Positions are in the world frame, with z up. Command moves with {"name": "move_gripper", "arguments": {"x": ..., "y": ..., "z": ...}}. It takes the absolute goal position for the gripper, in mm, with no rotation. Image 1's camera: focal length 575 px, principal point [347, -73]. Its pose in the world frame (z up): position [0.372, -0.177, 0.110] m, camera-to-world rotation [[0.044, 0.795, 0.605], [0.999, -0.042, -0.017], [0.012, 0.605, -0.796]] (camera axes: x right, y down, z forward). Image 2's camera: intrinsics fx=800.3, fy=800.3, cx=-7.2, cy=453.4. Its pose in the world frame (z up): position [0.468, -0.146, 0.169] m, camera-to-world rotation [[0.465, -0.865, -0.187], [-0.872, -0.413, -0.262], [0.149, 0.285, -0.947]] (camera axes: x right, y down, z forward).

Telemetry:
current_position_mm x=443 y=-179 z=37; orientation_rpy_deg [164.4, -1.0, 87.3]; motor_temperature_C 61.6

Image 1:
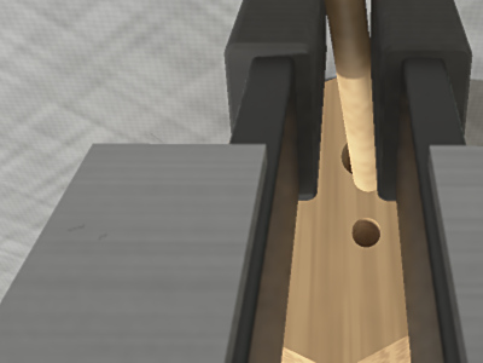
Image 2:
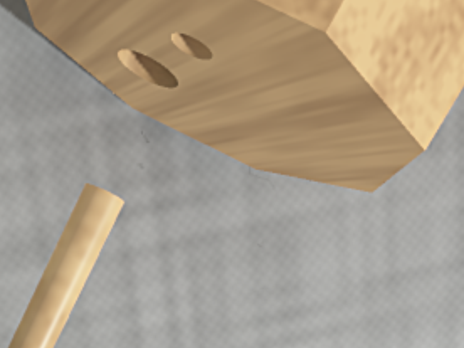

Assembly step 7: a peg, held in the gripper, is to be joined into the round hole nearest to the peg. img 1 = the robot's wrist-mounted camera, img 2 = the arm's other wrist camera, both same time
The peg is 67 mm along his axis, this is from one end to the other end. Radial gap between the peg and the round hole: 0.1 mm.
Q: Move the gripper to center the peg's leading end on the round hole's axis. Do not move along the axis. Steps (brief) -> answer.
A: Now at x=443 y=-179 z=37
Move by x=0 y=-1 z=0
x: 443 + 0 = 443
y: -179 - 1 = -180
z: 37 + 0 = 37
Answer: {"name": "move_gripper", "arguments": {"x": 443, "y": -180, "z": 37}}
